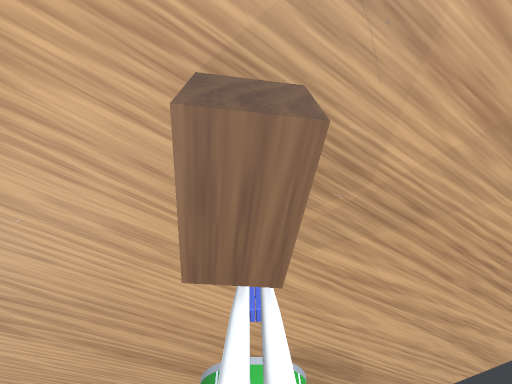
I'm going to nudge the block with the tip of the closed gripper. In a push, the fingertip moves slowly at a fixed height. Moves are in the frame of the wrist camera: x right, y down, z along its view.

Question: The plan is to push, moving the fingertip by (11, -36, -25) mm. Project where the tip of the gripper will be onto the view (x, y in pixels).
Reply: (284, 206)

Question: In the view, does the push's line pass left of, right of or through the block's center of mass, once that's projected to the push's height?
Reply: Right of it

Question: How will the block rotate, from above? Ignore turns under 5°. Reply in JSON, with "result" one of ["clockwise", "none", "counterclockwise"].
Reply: {"result": "counterclockwise"}

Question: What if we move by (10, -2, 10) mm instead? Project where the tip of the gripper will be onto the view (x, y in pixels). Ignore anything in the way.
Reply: (275, 271)

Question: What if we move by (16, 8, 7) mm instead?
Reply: (287, 294)
